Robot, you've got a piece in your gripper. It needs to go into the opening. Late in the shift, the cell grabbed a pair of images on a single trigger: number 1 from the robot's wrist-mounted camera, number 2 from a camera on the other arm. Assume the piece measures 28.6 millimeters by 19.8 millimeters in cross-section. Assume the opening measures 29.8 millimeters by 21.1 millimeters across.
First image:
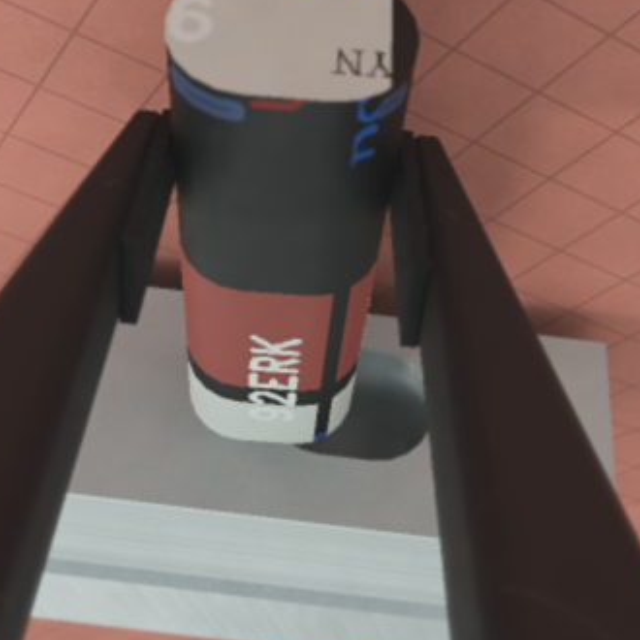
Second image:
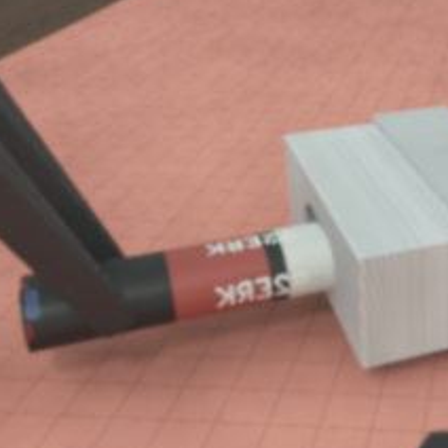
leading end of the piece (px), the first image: [271, 387]
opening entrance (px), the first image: [350, 400]
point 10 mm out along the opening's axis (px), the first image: [355, 375]
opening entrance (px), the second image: [315, 236]
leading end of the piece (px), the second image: [323, 255]
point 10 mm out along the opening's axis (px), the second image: [287, 241]
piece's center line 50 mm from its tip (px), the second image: [173, 284]
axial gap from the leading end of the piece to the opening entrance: 0.4 mm
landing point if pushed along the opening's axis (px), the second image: [324, 255]
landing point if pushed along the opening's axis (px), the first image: [271, 388]

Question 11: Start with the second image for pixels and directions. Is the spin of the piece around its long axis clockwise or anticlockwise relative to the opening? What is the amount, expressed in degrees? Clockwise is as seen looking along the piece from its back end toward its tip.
anticlockwise, 3 degrees

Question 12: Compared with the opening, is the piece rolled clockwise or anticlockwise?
anticlockwise

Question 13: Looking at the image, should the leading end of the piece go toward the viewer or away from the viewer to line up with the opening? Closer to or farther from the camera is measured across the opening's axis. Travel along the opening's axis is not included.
away

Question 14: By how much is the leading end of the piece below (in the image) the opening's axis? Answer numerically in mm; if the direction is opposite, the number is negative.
+7.3

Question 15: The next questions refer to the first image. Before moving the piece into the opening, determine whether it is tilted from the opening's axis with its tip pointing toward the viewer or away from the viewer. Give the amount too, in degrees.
0 degrees

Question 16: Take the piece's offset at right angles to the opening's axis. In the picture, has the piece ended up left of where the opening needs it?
Yes

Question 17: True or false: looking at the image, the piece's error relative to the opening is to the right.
False
